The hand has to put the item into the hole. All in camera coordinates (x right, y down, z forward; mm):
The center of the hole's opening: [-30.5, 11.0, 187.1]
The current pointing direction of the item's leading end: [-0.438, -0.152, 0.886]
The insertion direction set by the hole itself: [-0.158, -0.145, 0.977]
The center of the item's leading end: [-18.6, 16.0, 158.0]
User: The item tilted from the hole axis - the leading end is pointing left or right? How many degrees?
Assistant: 17° left

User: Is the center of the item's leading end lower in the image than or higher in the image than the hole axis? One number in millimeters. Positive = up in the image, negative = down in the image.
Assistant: -1

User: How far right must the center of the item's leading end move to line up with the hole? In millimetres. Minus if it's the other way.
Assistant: -7

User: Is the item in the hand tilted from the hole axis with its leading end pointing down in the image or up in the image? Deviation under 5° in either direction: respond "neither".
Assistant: neither
